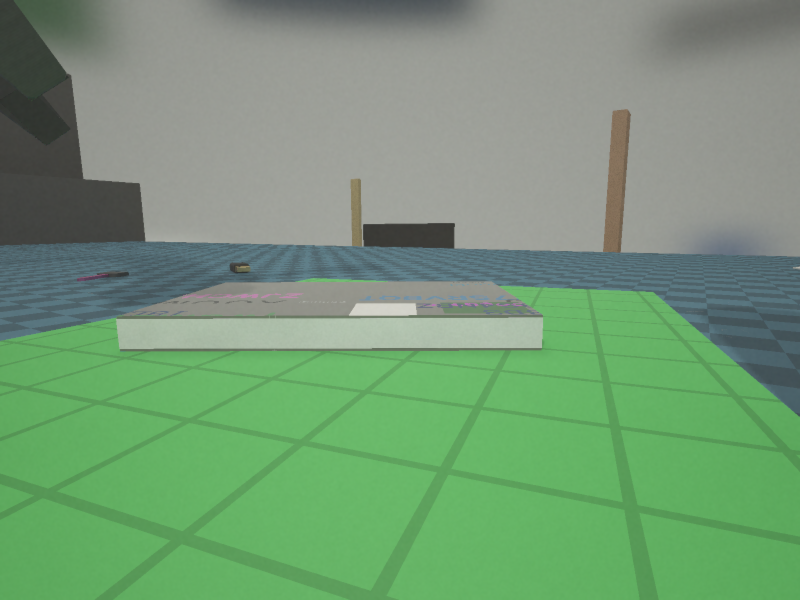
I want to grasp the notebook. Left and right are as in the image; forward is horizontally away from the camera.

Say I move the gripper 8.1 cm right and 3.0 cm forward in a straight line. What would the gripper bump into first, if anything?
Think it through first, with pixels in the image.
Path of the gripper's tip: (55, 118) to (306, 134)
Height above the table: 8.1 cm to 8.1 cm
Nothing is in the way.
Answer: Nothing
